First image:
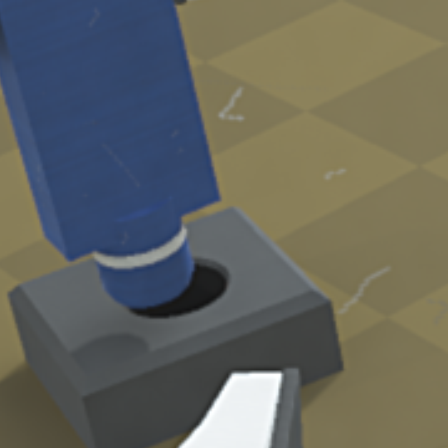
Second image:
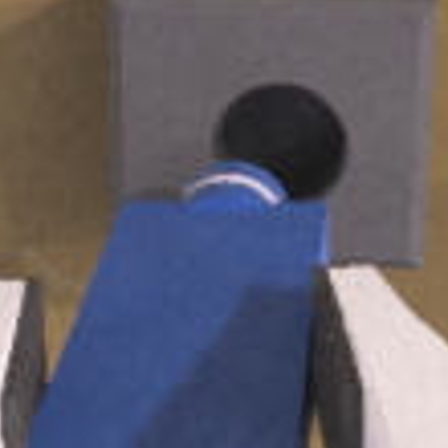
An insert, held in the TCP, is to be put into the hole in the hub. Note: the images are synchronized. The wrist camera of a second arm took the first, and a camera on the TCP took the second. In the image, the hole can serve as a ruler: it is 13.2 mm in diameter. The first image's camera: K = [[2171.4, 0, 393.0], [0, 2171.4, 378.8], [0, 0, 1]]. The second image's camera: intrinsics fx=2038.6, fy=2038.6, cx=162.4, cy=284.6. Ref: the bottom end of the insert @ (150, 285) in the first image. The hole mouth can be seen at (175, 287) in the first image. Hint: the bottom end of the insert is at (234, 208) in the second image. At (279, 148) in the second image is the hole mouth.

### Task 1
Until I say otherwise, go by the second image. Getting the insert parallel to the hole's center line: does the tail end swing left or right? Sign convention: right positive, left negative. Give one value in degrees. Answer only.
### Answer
1
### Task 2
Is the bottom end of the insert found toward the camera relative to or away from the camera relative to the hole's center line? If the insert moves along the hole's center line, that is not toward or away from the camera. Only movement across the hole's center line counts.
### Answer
away
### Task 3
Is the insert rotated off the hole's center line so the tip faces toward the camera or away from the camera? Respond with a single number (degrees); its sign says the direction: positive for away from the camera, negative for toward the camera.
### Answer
1
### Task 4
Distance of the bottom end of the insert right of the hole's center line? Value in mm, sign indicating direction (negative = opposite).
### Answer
-4
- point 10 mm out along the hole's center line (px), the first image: (159, 220)
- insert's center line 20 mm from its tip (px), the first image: (113, 144)
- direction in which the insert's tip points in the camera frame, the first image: [0.16, 0.82, 0.55]
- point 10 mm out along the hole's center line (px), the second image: (274, 180)
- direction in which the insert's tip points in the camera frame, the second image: [0.12, -0.37, 0.92]
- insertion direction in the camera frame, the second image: [0.10, -0.38, 0.92]
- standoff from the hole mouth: 5 mm
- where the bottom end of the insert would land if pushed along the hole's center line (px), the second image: (237, 193)
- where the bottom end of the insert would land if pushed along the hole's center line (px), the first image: (157, 316)
